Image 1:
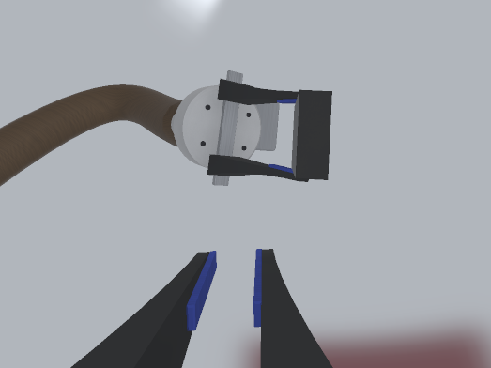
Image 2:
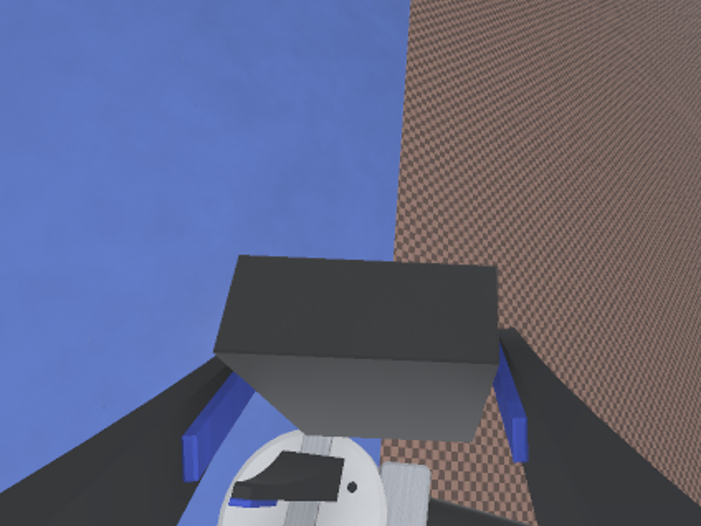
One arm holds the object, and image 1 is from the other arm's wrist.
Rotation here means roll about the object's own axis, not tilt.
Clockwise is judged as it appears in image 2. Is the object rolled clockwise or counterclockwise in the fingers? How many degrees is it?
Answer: 5 deg clockwise
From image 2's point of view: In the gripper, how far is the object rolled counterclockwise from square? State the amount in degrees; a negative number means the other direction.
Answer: -5
